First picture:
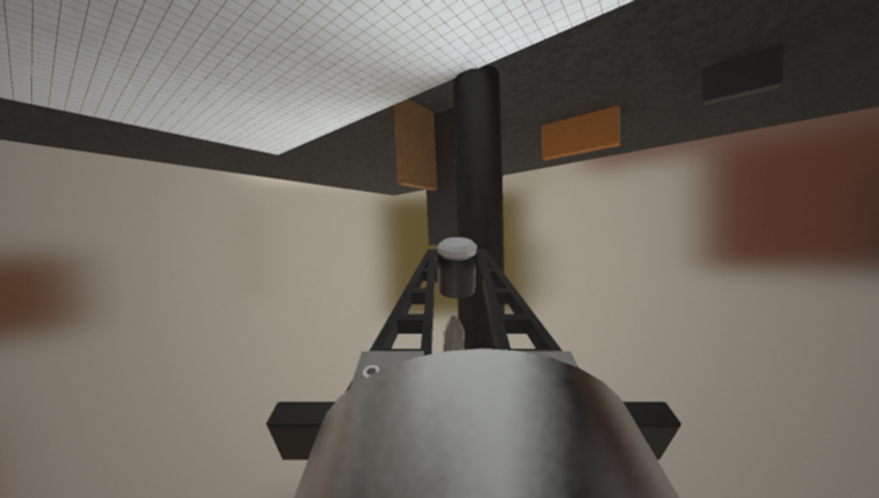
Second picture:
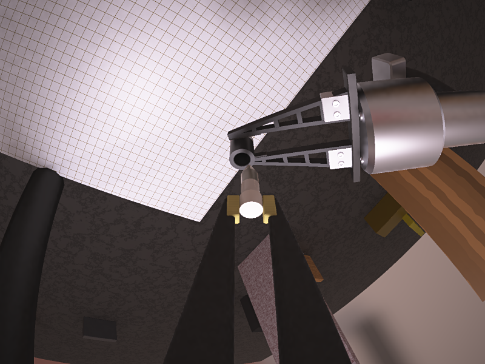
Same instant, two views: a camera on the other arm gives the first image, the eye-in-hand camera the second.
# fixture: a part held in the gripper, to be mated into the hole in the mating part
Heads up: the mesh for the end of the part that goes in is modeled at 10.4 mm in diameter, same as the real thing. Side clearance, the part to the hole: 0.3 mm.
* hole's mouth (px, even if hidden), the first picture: (456, 290)

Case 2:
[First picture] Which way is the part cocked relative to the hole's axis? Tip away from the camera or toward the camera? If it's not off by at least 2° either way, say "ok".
ok

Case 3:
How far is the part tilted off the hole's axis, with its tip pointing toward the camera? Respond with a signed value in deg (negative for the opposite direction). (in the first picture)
0
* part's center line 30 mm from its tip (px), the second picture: (250, 199)
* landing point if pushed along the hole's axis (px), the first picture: (454, 294)
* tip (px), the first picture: (454, 314)
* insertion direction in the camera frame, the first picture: [0.00, -0.93, -0.36]

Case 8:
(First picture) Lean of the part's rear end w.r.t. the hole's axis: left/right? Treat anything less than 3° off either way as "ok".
ok

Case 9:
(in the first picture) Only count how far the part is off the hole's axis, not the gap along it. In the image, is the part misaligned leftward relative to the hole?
Yes

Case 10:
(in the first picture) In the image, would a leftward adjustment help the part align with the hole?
No
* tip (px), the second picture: (249, 166)
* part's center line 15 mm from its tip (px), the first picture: (453, 341)
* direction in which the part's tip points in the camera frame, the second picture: [0.00, -0.66, 0.75]
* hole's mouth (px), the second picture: (242, 159)

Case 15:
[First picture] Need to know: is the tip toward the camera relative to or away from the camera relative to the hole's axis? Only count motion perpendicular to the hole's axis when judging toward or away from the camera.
toward

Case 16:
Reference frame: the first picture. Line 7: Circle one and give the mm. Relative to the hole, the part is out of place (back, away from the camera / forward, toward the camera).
Forward, toward the camera, 4.9 mm
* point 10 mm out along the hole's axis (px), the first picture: (456, 308)
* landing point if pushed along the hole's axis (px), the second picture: (248, 156)

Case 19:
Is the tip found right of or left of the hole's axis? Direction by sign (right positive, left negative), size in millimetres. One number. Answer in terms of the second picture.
4.4

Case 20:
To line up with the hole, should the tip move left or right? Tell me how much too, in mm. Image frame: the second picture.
left, 4.4 mm

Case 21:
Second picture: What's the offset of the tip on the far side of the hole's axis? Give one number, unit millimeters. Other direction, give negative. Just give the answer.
-2.5

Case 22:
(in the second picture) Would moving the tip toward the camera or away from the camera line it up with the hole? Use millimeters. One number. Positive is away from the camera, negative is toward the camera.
2.5
